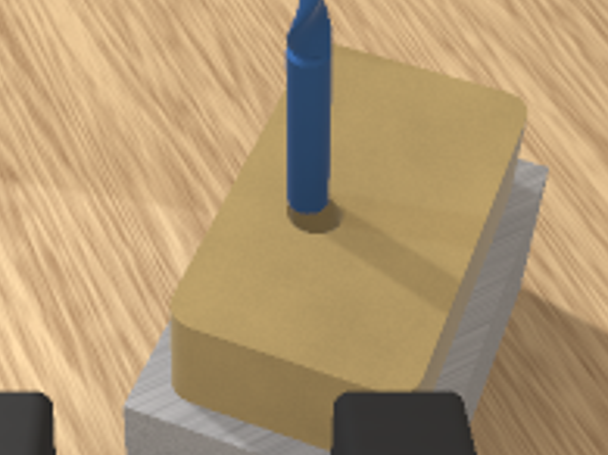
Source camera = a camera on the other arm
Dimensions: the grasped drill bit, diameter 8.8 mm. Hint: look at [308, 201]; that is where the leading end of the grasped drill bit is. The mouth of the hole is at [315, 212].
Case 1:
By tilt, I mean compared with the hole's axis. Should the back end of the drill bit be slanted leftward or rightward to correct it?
It should be slanted rightward.

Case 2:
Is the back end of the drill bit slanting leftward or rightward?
It slants leftward.

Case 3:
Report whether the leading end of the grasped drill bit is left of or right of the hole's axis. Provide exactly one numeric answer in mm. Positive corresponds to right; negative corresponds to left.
-2

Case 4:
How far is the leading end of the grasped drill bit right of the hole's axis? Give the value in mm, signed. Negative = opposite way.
-2

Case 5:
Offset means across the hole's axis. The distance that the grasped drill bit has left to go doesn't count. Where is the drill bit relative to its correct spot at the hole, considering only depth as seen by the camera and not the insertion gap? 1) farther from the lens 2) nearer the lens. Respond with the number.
1

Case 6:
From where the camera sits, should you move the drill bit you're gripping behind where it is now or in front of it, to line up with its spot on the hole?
In front
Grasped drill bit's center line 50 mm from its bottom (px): [309, 27]
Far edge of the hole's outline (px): [317, 193]
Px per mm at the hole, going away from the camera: 3.6
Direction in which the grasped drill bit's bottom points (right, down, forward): [0.05, 0.65, 0.76]
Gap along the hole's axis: 1 mm
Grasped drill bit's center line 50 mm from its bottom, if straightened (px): [322, 24]
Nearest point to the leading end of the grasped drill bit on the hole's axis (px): [316, 208]
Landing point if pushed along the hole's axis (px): [307, 205]
